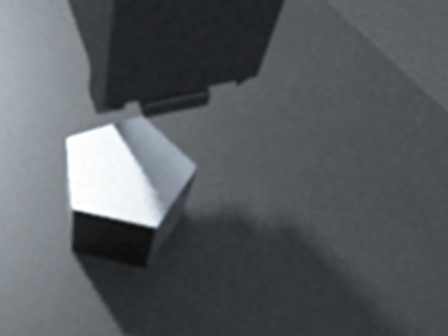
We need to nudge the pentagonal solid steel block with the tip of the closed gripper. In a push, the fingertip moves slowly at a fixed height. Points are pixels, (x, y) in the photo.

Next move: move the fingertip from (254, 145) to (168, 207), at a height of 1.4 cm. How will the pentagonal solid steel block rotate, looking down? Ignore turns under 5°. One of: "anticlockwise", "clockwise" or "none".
clockwise
